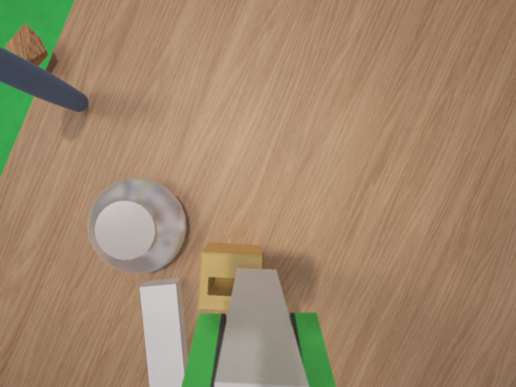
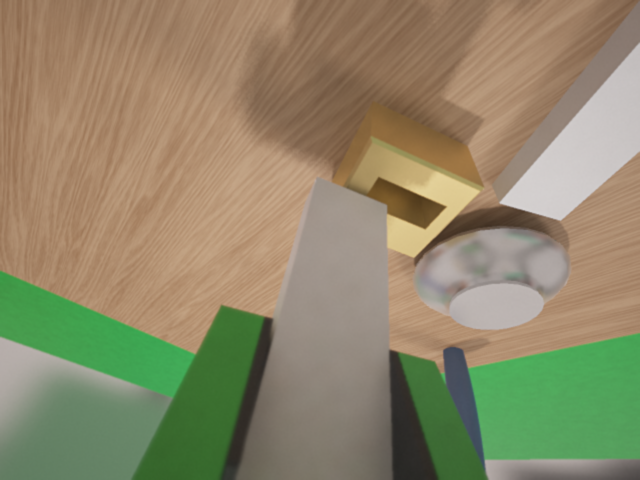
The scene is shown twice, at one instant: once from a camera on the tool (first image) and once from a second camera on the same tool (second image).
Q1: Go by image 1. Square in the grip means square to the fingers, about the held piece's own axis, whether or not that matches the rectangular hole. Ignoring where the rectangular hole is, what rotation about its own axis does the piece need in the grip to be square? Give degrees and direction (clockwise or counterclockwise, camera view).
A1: 4° counterclockwise
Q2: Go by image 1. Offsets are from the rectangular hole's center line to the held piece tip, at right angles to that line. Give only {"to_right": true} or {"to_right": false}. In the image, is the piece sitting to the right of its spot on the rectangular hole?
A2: {"to_right": true}
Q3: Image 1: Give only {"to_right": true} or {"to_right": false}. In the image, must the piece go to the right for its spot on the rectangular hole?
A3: {"to_right": false}
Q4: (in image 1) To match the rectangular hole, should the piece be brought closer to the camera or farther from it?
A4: Farther
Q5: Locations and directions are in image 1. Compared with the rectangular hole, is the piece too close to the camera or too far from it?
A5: Too close
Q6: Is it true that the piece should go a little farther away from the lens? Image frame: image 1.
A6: Yes
